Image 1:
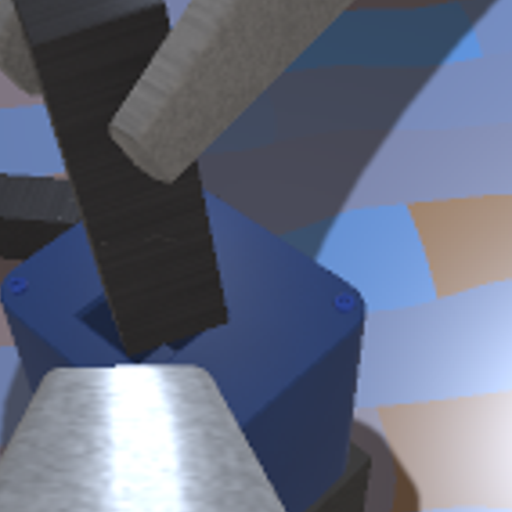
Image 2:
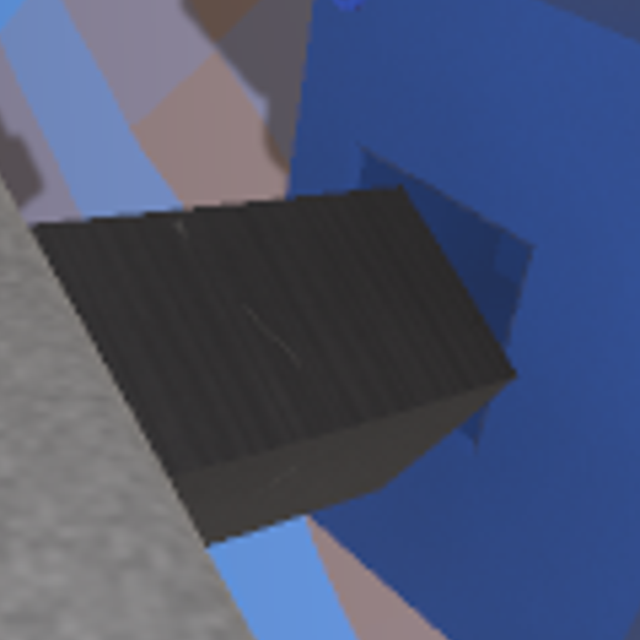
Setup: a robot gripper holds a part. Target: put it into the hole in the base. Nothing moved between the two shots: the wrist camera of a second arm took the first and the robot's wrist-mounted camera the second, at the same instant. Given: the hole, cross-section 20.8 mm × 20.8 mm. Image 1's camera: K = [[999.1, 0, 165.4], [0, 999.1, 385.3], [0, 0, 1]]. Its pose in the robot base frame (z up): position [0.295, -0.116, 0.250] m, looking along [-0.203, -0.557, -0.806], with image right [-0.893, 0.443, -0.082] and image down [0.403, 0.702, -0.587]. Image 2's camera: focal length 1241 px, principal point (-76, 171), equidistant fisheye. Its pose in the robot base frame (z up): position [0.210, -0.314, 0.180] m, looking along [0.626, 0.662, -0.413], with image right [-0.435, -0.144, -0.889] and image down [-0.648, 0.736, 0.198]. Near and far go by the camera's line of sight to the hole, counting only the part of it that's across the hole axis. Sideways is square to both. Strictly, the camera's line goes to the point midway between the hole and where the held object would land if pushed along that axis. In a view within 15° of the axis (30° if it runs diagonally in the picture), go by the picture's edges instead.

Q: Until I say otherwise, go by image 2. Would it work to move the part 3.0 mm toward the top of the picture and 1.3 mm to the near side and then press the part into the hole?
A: No. Swing the part's rear end 6 degrees toward the bottom of the picture and 6 degrees to the far side, pivoting on its tip. Roll it 27 degrees counterclockwise, as seen from its rear end. Then make that move, and slide it straight in.

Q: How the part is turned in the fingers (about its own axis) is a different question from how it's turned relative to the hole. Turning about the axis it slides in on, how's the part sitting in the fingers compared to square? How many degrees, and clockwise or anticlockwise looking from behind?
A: 27 degrees clockwise

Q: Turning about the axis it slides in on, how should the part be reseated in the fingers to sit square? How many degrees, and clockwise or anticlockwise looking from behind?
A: 27 degrees anticlockwise
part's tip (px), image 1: (164, 307)
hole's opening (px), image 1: (151, 313)
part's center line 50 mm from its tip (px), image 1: (107, 86)
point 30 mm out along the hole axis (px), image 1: (135, 204)
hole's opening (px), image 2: (414, 298)
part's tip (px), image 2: (395, 341)
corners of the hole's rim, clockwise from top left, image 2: (357, 153), (523, 250), (467, 445), (322, 337)
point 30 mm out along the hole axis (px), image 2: (163, 394)
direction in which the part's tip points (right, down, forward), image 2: [0.88, -0.06, 0.47]
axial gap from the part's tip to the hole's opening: 3.1 mm
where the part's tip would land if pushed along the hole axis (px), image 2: (417, 332)
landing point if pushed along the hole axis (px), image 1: (166, 317)
